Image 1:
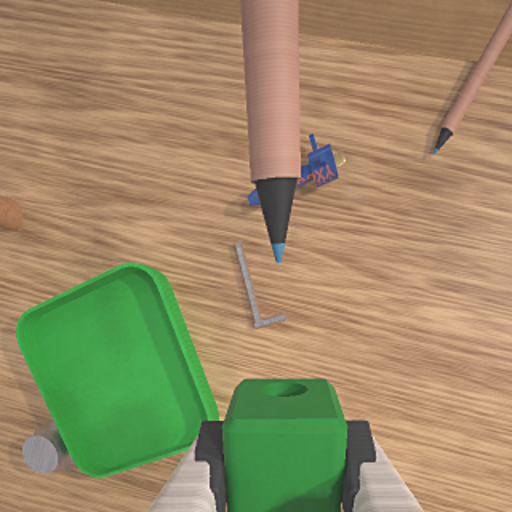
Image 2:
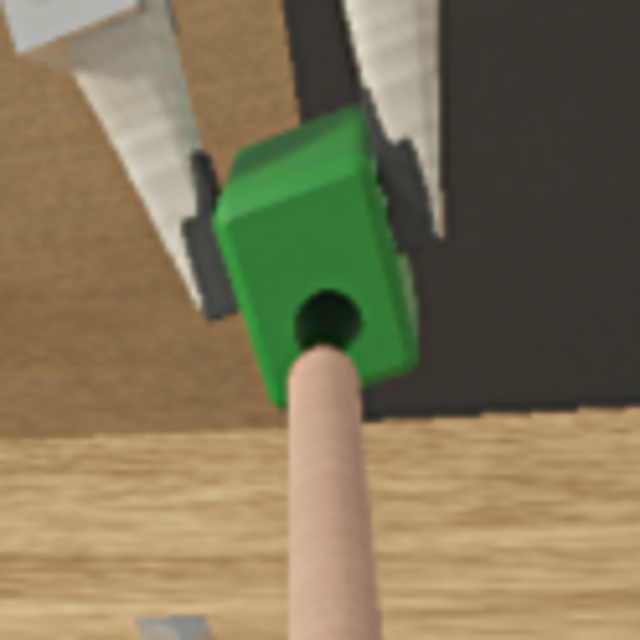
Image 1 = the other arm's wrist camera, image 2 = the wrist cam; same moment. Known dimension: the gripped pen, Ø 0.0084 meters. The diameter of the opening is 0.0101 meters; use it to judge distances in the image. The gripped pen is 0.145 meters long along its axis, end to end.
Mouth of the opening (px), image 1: (284, 389)
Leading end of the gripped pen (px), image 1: (278, 263)
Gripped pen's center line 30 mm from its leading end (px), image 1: (270, 44)
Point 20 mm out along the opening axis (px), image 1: (284, 289)
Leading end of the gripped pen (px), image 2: (322, 350)
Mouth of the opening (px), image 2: (328, 327)
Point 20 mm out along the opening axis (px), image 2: (324, 374)
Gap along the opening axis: 24.8 mm
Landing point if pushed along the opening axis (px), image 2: (326, 293)
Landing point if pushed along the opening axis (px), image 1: (278, 395)
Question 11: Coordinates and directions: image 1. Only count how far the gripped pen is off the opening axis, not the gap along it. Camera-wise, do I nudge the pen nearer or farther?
farther
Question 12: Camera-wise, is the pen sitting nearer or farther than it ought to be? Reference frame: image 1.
nearer
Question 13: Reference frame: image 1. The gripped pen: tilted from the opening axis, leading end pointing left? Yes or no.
No
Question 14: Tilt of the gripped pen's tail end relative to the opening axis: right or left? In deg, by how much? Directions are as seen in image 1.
Left, 2°
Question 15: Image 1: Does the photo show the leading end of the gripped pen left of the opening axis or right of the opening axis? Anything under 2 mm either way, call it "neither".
neither
